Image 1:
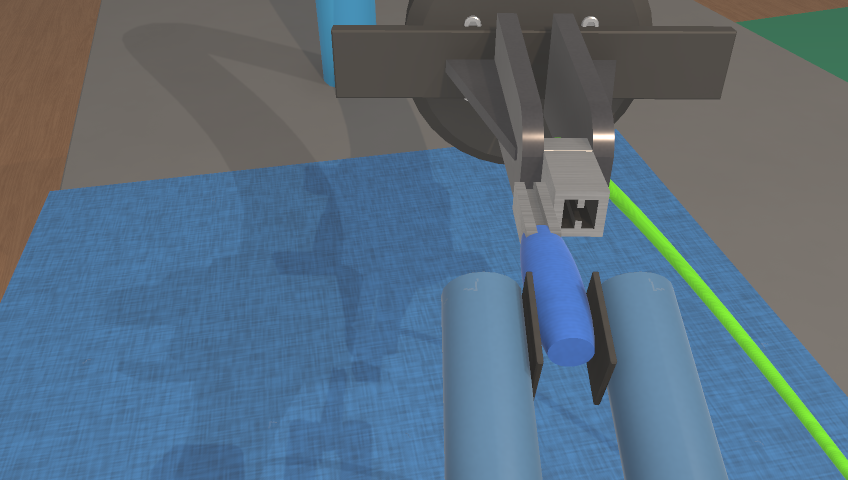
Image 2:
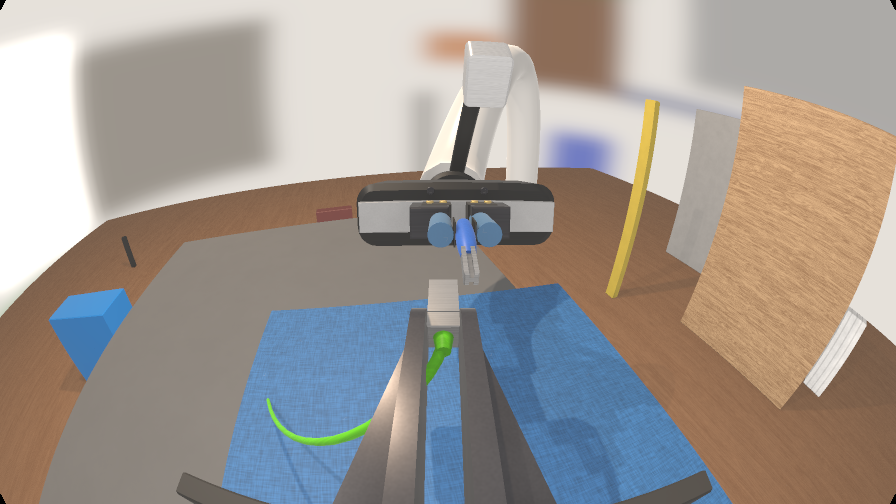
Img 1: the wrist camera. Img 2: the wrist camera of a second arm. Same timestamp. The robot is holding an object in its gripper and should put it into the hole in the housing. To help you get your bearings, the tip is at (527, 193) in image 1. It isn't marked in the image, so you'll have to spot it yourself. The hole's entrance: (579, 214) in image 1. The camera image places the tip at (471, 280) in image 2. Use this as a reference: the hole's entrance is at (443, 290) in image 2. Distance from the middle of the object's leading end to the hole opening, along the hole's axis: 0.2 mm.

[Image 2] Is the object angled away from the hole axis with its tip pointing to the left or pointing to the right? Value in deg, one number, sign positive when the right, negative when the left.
1

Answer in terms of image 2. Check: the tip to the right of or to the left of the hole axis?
Right

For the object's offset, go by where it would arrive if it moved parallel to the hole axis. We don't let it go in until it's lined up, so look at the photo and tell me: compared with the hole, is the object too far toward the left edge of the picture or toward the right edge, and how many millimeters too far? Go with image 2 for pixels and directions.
Toward the right edge, 10.7 mm

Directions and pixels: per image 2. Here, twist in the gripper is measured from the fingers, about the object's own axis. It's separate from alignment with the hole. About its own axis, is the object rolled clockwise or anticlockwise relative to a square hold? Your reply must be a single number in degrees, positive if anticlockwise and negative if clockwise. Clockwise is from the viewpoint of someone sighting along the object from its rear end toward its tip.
0

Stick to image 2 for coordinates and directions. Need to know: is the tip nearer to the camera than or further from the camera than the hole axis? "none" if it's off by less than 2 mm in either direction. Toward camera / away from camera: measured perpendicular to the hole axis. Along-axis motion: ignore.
Nearer

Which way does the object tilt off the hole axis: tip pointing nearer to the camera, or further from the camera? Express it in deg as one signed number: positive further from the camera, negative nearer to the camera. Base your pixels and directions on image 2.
1
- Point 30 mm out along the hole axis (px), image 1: (613, 313)
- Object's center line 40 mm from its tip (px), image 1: (564, 327)
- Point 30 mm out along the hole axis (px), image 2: (443, 249)
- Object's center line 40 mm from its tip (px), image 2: (464, 227)
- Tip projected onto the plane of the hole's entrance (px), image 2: (471, 280)
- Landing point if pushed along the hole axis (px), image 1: (527, 192)
